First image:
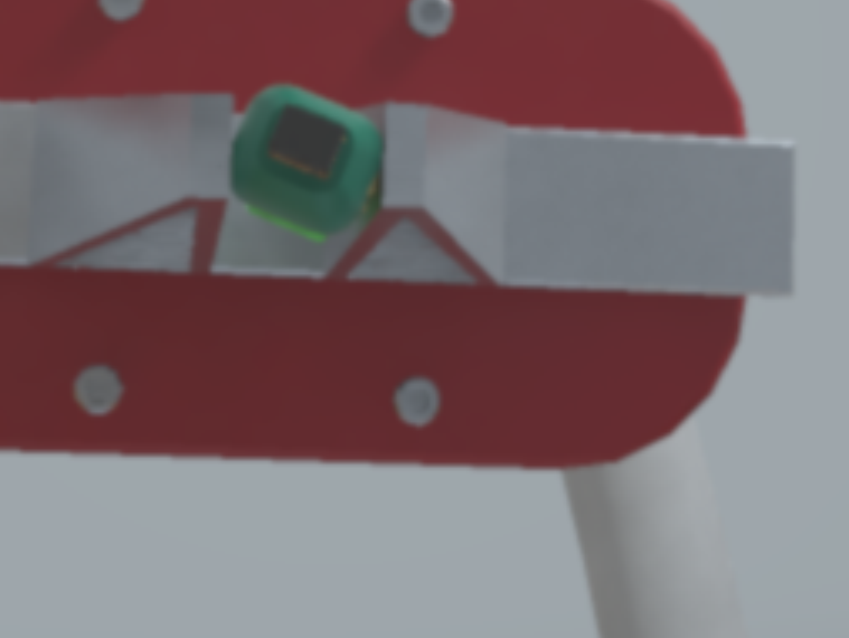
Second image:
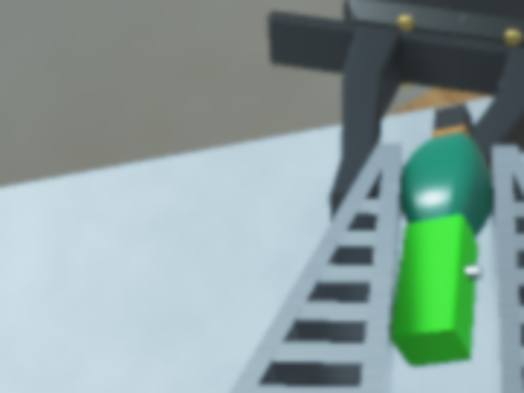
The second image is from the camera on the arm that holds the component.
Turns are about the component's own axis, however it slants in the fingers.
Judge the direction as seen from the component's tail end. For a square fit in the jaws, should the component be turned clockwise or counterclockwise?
clockwise
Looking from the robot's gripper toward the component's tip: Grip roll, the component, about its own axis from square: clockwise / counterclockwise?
counterclockwise
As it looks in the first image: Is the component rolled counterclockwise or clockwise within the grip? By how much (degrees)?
clockwise, 20.7°
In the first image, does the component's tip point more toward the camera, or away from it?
toward
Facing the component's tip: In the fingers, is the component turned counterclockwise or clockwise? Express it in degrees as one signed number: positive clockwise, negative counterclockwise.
20.7
